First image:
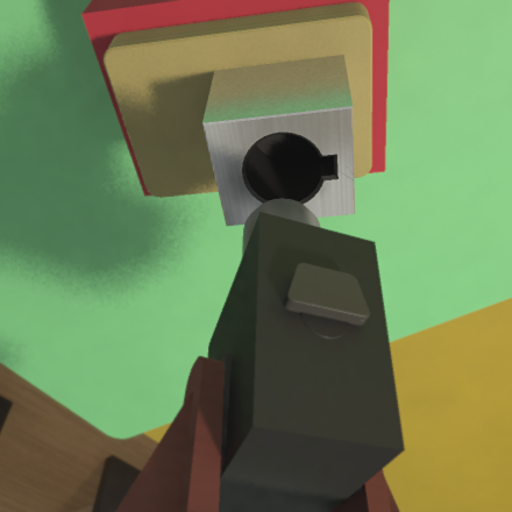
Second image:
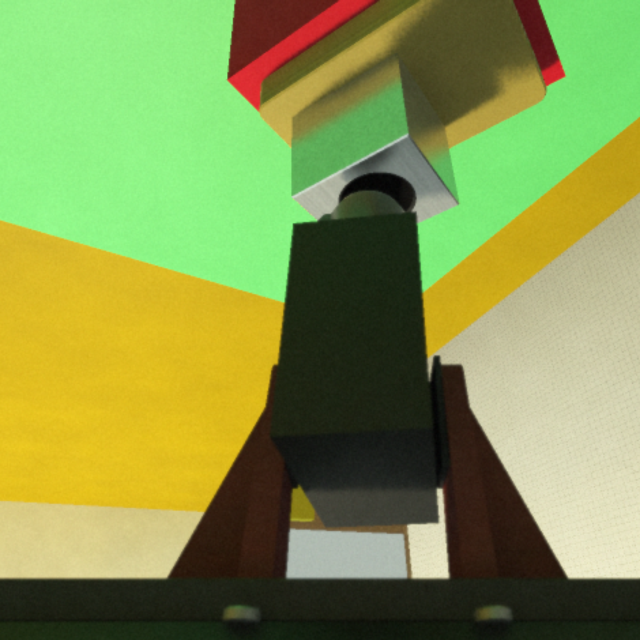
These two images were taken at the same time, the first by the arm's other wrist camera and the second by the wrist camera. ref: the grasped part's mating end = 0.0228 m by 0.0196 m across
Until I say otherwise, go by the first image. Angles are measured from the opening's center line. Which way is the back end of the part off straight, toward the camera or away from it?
Away from the camera, by 6.5°.

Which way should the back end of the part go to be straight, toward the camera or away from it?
Toward the camera, by 6.5°.

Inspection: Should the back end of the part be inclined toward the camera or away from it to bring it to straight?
The back end should be inclined 6.5° toward the camera.

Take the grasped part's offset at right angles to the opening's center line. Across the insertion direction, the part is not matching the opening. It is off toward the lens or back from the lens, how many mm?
Back from the lens, 7.9 mm.

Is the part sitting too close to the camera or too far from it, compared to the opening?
Too far

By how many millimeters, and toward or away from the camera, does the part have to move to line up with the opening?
7.9 mm toward the camera.

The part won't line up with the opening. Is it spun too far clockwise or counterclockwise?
It's spun 25.5° too far clockwise.

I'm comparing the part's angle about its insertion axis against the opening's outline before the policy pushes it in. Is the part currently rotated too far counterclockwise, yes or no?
No.
